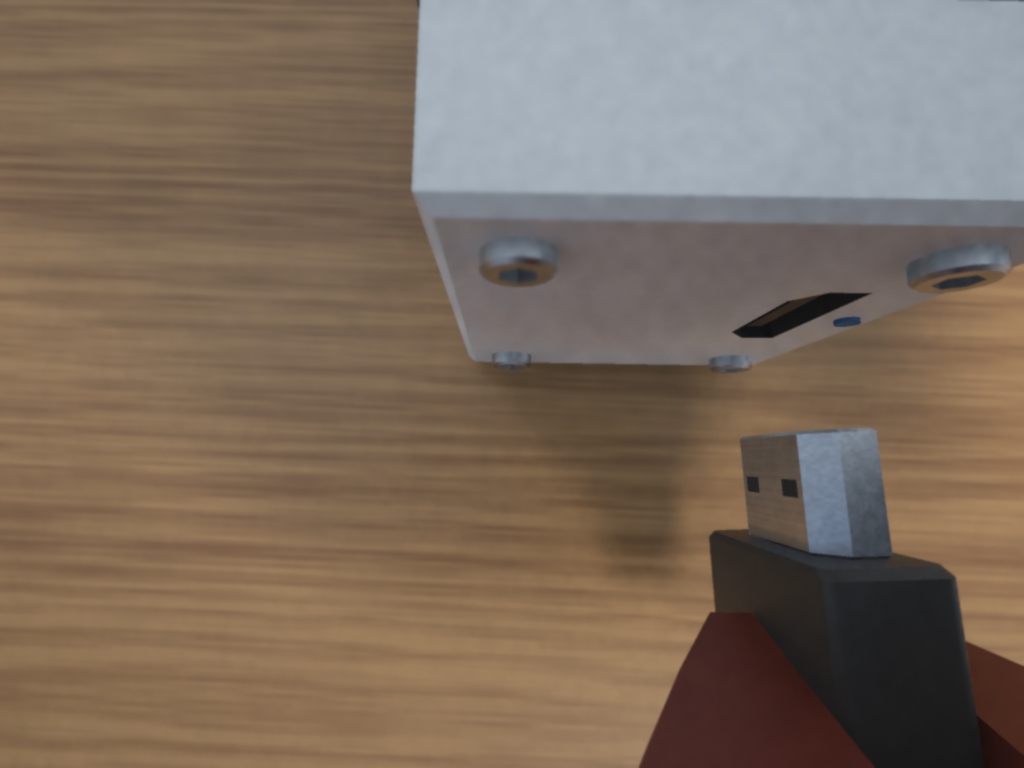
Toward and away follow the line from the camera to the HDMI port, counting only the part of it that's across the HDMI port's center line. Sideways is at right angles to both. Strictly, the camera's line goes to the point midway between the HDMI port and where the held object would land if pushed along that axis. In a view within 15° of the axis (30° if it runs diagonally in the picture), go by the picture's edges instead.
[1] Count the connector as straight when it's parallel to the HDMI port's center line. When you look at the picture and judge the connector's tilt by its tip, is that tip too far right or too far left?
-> The tip is too far left.
